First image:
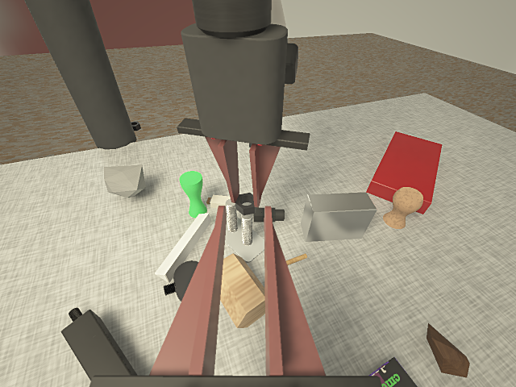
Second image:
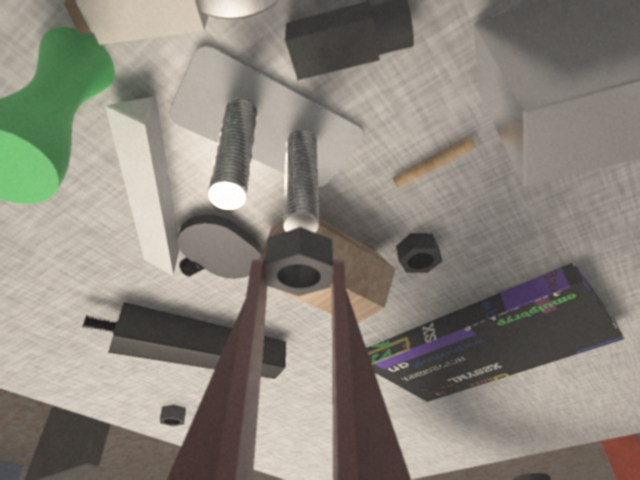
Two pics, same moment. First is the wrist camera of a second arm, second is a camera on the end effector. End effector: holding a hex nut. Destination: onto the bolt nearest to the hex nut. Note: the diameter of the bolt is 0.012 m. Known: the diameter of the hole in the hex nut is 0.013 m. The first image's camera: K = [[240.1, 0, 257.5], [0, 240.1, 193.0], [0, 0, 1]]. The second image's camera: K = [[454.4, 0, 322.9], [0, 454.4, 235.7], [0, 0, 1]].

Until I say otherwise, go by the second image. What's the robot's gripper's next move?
Tilt the hex nut's tail end 4° towards the camera, pivoting on its leading end. Shift the hex nut 0.1 cm away from the camera. Then guide it straight on.
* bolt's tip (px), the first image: (246, 215)
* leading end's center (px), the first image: (247, 207)
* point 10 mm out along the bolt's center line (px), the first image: (246, 208)
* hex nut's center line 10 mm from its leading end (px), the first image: (246, 200)
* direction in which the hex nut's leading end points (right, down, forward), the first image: [0.02, 0.69, 0.73]
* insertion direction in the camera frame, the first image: [-0.03, 0.73, 0.69]
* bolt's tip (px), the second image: (301, 226)
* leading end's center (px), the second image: (300, 248)
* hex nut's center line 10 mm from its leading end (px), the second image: (299, 276)
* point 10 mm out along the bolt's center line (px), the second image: (300, 249)
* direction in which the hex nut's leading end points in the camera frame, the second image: [0.00, -0.78, 0.62]
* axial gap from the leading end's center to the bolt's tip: 1.1 cm
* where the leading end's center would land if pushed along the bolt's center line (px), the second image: (300, 223)
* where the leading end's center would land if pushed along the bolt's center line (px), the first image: (247, 214)
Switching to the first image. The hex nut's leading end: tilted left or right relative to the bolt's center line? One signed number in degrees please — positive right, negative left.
2
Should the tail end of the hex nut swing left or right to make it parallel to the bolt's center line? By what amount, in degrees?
right, 2°
